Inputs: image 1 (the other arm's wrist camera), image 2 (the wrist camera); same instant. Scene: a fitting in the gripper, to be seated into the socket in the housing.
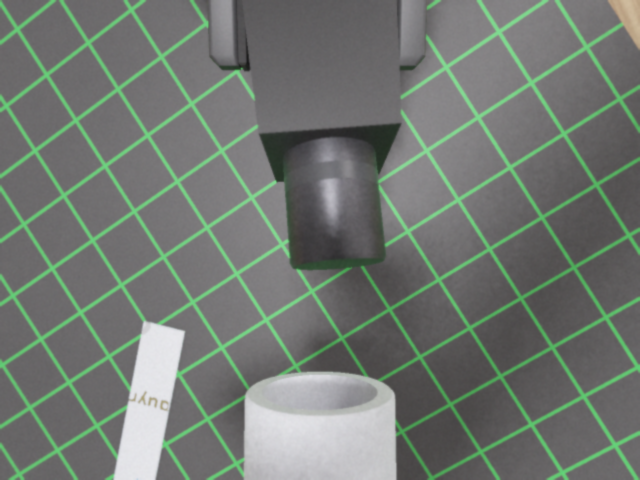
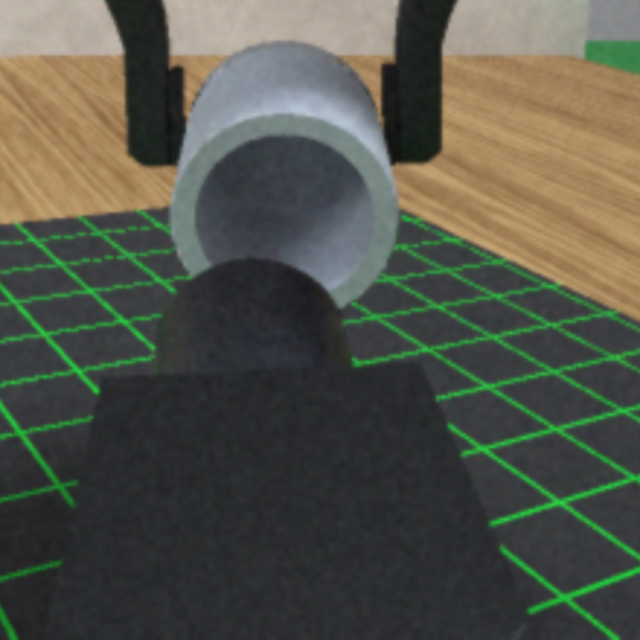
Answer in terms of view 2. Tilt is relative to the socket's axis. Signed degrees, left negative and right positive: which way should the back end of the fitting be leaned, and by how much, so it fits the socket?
-5°
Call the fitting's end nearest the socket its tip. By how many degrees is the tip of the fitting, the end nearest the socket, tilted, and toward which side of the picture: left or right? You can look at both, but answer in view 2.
5° to the left
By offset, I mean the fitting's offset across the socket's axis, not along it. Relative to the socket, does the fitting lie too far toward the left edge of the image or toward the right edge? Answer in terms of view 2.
It lies too far toward the left edge.
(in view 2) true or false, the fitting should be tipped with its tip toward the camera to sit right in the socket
false
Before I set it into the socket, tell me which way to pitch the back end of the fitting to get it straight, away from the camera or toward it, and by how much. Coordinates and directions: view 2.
Toward the camera by 5°
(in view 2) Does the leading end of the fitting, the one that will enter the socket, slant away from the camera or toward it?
toward
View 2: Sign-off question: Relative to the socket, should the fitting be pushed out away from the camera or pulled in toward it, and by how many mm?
In toward the camera, 1.4 mm
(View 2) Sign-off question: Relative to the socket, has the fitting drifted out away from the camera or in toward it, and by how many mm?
Out away from the camera, 1.4 mm
